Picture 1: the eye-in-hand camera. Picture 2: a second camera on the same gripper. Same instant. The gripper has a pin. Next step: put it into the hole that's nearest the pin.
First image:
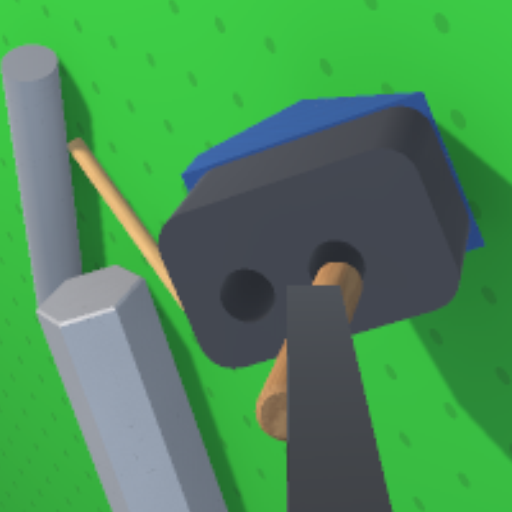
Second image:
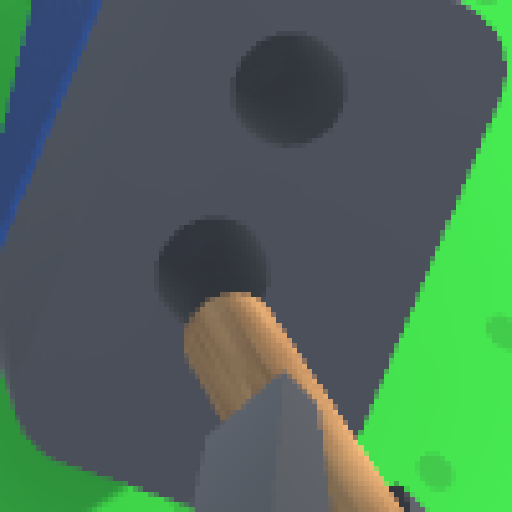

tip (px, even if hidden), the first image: [339, 283]
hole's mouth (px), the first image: [336, 267]
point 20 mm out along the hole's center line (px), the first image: [311, 327]
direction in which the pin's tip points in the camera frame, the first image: [0.19, -0.13, 0.97]
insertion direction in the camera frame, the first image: [0.21, -0.20, 0.96]
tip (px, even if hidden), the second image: [228, 334]
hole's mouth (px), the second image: [212, 274]
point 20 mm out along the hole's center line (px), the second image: [270, 363]
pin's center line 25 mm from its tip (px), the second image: [323, 489]
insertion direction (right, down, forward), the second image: [-0.18, -0.12, 0.98]
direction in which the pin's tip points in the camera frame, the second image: [-0.22, -0.18, 0.96]
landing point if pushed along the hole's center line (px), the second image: [207, 301]
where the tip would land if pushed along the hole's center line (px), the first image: [347, 261]
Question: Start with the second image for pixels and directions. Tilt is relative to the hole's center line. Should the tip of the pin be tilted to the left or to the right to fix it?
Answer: The tip should be tilted to the right.
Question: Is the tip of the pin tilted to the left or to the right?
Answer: The tip is tilted to the left.
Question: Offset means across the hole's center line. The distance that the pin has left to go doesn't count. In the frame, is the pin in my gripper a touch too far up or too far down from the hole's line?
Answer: down
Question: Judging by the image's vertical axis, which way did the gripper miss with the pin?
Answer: Down
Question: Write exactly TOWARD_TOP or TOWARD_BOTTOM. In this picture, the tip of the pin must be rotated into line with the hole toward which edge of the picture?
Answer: TOWARD_BOTTOM
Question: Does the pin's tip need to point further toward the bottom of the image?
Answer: Yes
